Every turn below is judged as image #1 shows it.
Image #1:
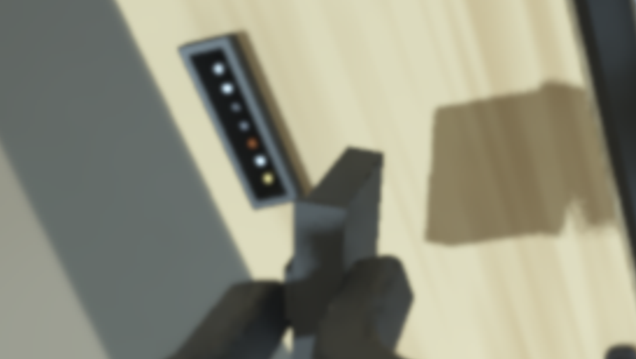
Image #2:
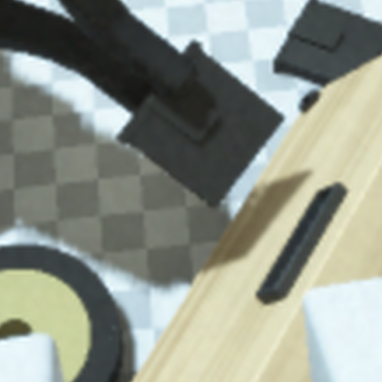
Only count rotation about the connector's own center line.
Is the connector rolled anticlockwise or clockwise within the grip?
clockwise
